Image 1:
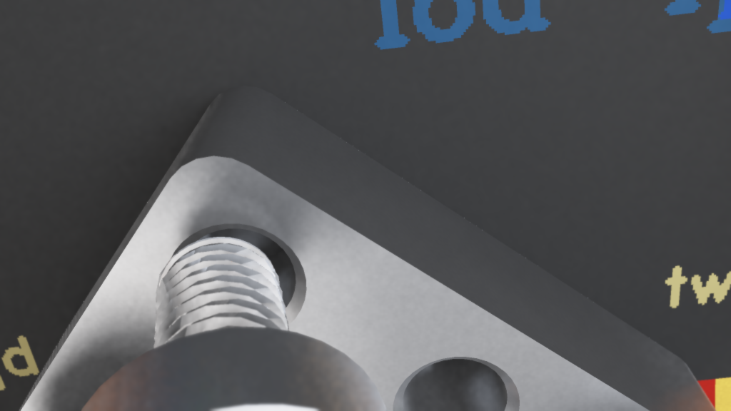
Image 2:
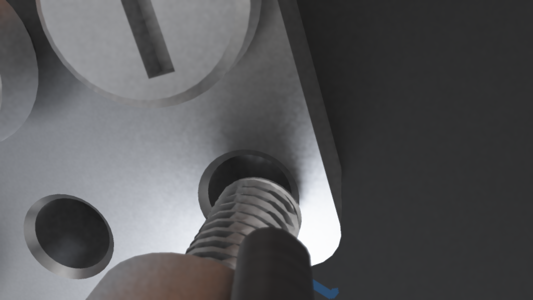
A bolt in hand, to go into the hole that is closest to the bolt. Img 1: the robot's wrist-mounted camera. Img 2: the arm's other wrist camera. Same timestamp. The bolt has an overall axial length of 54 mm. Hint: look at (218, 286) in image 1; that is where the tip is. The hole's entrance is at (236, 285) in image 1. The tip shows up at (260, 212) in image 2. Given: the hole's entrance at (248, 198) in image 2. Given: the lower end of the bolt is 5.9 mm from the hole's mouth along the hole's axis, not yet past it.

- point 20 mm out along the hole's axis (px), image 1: (218, 356)
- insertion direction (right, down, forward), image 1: [-0.02, -0.44, 0.90]
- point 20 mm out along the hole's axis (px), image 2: (231, 238)
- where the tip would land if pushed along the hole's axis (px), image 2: (264, 201)
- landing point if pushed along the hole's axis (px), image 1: (224, 268)
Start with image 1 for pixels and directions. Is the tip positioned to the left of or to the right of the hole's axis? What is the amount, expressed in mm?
left, 2.8 mm
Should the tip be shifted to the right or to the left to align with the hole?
right
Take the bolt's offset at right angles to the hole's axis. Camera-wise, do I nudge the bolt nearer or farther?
farther
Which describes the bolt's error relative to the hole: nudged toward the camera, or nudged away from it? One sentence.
It's nudged toward the camera.
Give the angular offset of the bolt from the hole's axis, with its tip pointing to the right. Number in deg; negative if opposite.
-11
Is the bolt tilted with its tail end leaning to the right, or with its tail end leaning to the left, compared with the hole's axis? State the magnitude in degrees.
right, 11 degrees
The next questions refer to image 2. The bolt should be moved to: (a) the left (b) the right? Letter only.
a
